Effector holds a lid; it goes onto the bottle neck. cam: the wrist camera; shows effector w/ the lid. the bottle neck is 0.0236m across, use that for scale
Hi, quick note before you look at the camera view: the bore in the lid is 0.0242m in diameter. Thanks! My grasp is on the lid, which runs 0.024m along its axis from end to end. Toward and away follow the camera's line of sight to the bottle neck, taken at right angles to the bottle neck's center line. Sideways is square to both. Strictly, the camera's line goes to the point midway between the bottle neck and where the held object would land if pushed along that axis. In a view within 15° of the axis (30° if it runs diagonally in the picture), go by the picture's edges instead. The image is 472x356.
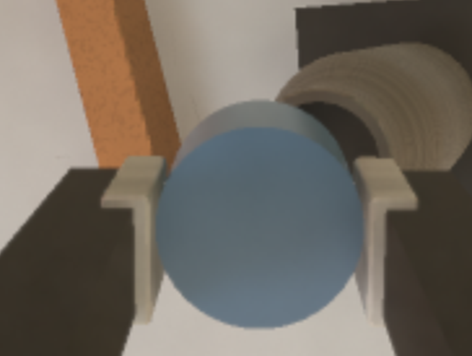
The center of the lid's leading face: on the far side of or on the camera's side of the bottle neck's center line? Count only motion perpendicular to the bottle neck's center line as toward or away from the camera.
far side
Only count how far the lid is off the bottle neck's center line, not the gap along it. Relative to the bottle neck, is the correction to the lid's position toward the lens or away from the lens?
Toward the lens
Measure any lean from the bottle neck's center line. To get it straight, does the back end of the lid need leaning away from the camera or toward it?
Away from the camera
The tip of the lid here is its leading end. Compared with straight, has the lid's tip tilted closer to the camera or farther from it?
Farther from the camera.
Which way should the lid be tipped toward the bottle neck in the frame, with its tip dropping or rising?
dropping
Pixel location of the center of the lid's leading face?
[259, 189]
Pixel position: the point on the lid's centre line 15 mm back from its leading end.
[259, 212]
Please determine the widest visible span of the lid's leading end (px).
179
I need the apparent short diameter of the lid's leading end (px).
174
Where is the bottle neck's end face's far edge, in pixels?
[259, 197]
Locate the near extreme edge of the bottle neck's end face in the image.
[380, 128]
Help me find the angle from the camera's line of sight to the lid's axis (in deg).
13
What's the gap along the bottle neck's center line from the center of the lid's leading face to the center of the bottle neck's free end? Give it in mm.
Hard to tell when looking along the axis: probably 2 to 21 mm. A side view would settle it.
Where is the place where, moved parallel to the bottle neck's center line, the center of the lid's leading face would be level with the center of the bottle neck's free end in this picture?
[273, 181]
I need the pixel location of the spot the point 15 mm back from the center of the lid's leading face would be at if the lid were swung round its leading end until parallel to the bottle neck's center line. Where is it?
[231, 205]
